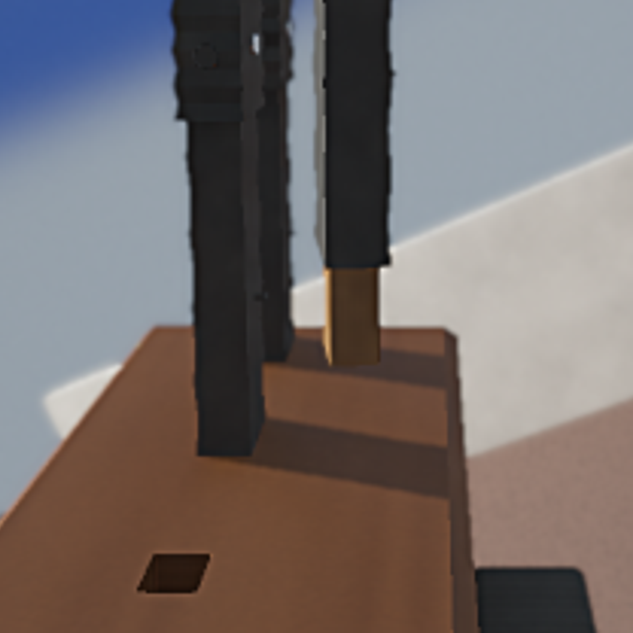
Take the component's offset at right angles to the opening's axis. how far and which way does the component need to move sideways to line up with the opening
13.1 mm left
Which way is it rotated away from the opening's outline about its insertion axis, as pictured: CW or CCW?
CCW
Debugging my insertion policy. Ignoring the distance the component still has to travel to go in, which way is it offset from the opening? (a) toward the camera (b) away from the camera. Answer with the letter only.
b
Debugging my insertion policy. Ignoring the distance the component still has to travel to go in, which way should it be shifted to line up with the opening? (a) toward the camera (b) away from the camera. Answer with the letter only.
a
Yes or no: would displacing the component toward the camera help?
Yes
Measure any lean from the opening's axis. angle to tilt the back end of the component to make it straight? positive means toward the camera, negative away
-3°
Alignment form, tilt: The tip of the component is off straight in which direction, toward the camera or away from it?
The tip is off straight by 3° away from the camera.
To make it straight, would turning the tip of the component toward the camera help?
Yes
